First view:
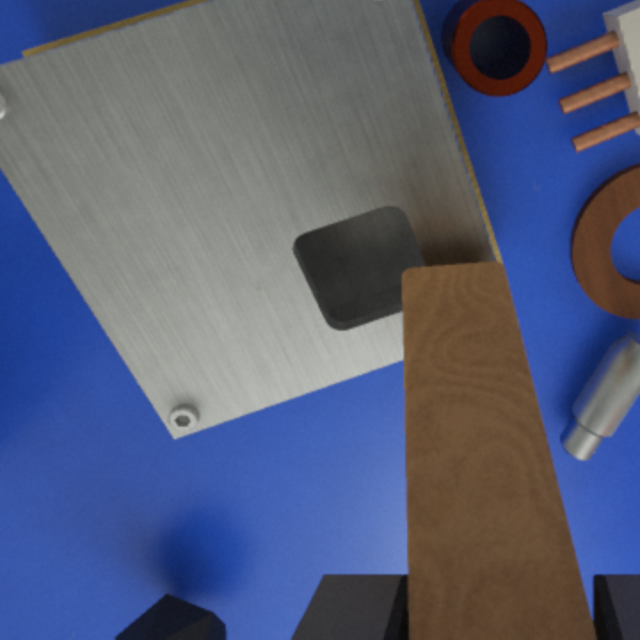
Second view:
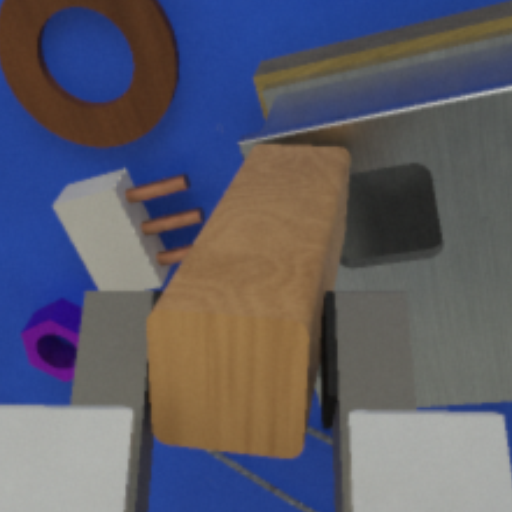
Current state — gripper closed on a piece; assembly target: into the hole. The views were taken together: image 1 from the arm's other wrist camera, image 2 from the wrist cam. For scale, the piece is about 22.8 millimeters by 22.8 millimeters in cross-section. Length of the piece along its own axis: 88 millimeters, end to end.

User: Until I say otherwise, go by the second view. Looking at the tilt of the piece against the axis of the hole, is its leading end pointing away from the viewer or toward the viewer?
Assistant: Away
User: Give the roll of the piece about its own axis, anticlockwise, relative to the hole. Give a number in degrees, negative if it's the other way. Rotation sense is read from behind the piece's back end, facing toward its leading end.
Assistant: -15
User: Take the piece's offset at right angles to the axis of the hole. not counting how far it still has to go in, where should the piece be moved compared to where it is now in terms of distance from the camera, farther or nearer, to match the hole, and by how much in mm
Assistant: farther, 5.2 mm
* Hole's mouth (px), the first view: (365, 270)
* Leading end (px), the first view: (455, 304)
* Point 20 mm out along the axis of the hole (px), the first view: (363, 313)
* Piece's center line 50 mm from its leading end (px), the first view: (480, 505)
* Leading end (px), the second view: (298, 194)
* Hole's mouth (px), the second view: (381, 218)
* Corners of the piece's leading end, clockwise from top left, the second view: (250, 143), (350, 147), (344, 243), (249, 237)
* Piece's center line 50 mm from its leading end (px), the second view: (266, 279)
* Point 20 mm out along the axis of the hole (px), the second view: (374, 265)
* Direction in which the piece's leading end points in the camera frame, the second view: [0.22, -0.48, 0.85]
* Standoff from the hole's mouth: 5.4 mm
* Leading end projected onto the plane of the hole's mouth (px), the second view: (301, 183)
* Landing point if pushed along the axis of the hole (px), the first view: (452, 293)
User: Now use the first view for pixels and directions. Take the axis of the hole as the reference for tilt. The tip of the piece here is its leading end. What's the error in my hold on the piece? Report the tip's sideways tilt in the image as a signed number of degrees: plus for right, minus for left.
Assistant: 2°
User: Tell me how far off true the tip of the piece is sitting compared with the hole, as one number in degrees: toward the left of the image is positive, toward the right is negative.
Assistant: -2°
